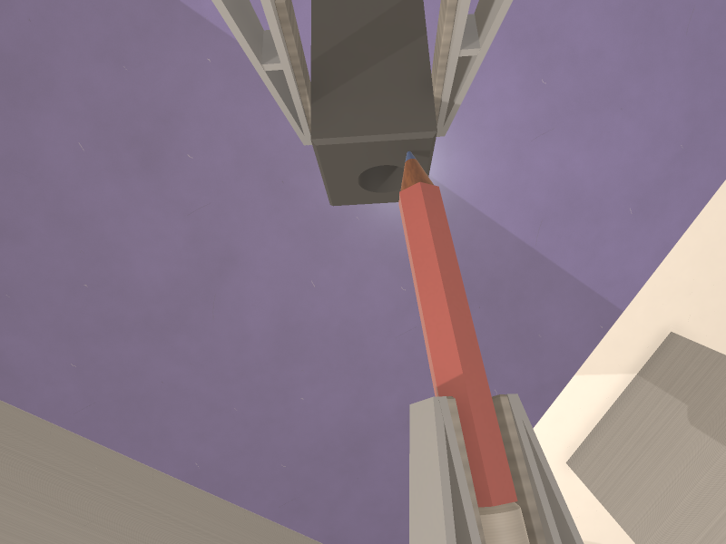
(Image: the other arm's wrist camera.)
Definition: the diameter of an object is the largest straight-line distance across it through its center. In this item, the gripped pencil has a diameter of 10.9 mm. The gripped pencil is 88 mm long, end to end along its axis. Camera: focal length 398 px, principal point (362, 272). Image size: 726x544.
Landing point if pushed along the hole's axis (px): (408, 151)

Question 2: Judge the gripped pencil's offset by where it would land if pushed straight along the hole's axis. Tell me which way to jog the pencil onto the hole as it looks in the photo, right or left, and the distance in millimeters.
Left, 7 millimeters

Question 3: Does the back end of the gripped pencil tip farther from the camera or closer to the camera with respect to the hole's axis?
Closer

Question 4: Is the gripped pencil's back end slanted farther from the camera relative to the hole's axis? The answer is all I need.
No
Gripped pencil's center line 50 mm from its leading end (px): (450, 340)

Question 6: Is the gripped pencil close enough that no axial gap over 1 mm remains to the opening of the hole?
Yes

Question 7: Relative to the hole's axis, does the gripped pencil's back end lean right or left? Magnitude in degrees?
Right, 6 deg

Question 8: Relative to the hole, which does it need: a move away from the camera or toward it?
away

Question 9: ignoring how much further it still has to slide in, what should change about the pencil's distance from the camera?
make it farther
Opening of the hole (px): (384, 179)
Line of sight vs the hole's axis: 60 deg
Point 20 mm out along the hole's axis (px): (387, 244)
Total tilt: 10 deg
